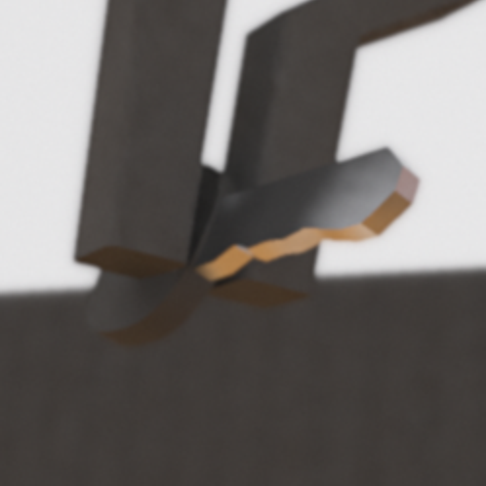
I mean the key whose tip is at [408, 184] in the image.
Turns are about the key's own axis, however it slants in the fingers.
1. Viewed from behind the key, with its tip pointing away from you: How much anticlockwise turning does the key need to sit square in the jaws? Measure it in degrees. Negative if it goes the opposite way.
-15
